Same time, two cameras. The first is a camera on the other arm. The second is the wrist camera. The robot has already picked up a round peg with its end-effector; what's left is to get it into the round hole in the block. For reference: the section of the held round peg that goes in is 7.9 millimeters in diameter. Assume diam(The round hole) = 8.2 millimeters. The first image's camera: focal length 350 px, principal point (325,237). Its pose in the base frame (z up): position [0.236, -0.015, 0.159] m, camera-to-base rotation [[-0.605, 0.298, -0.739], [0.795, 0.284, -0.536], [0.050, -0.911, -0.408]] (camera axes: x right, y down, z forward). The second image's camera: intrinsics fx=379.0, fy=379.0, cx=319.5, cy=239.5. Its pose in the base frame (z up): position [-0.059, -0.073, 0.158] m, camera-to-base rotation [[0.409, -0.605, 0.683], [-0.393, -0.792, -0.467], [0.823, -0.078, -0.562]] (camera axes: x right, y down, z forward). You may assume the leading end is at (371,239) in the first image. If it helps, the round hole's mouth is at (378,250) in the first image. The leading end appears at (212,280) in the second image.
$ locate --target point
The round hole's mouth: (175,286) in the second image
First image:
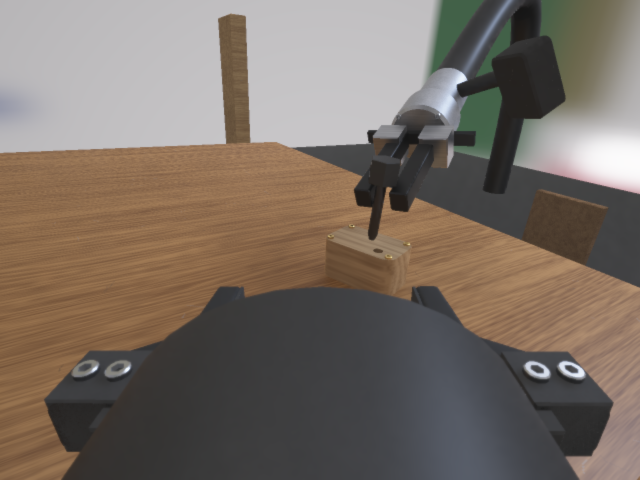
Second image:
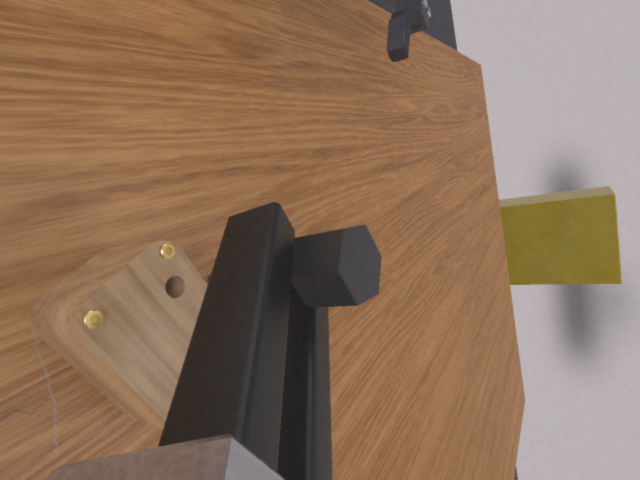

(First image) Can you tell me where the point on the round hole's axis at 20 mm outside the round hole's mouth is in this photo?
(380,228)
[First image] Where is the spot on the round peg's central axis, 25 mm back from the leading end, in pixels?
(377,209)
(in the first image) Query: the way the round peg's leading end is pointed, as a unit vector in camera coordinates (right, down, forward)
[-0.10, 0.89, 0.45]
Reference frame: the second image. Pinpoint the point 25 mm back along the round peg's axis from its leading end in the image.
(260,274)
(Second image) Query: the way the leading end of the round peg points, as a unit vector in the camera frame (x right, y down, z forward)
[-0.80, 0.13, 0.59]
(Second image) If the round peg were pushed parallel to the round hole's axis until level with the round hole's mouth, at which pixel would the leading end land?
(192,280)
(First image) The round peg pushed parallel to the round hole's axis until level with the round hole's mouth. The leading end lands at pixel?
(370,252)
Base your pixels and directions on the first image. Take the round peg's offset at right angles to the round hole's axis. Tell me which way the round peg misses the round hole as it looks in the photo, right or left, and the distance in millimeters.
Left, 6.1 millimeters
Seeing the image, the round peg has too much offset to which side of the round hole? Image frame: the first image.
The left
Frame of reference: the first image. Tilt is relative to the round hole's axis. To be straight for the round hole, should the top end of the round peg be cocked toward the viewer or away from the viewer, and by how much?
Away from the viewer, 2.0°
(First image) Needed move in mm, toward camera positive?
-4.6 mm
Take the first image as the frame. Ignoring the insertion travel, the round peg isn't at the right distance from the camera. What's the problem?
It's too close to the camera.
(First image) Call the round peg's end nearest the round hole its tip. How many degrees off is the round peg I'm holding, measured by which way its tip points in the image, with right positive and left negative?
-3.5°
